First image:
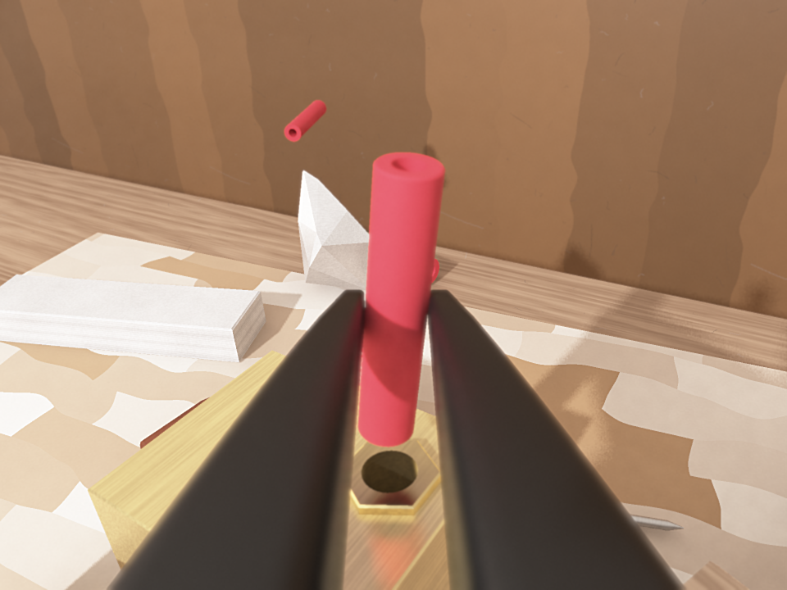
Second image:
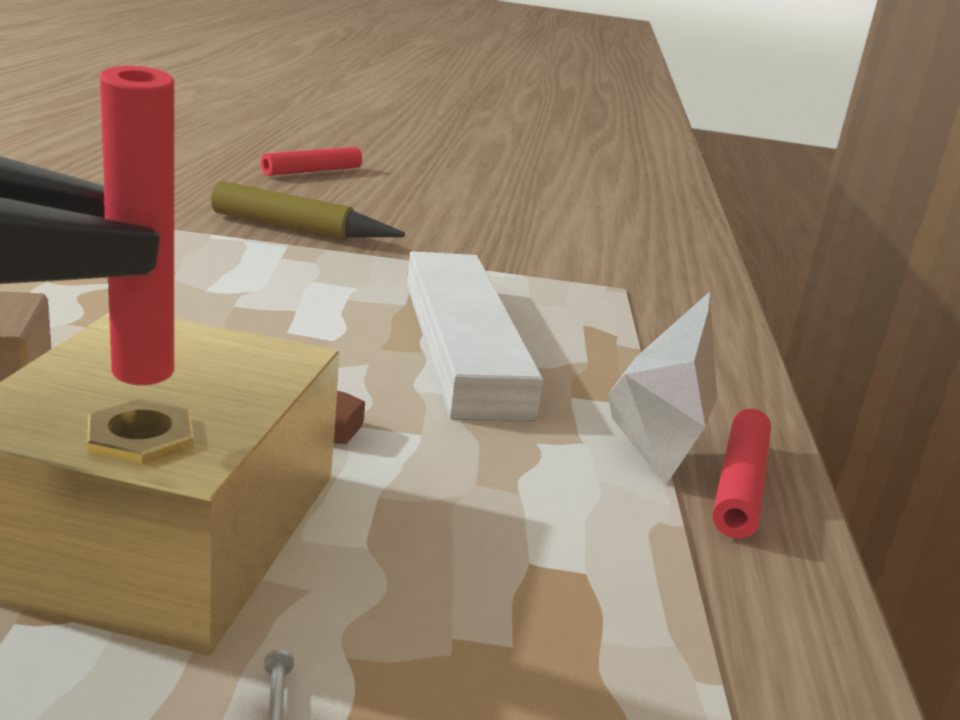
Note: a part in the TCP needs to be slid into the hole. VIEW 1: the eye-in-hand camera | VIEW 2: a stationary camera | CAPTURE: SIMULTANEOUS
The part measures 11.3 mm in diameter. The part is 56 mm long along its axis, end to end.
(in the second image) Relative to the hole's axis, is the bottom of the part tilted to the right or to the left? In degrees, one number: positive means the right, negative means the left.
0

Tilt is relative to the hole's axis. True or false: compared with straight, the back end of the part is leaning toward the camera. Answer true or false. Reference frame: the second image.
true

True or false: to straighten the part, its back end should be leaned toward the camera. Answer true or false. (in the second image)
false

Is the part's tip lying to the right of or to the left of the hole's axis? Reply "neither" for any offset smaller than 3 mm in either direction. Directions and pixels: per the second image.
neither

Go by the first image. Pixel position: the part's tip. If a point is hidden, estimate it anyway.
[385, 426]

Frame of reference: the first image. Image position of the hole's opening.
[389, 471]

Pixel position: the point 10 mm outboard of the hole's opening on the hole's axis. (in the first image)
[386, 435]

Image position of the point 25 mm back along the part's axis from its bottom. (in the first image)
[395, 324]

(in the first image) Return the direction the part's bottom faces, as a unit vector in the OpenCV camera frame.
[-0.07, 0.84, 0.53]

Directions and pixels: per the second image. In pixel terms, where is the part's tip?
[143, 368]

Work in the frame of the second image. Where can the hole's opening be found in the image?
[140, 424]

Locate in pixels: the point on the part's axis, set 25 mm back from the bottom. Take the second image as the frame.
[140, 249]

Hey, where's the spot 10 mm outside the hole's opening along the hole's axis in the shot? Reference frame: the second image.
[139, 377]

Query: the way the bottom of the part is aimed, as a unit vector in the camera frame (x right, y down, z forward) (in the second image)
[-0.16, 0.84, 0.52]

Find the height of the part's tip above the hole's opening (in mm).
11.8

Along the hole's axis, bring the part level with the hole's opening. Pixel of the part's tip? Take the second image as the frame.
[144, 423]

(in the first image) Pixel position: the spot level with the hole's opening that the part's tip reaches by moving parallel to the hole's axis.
[389, 468]
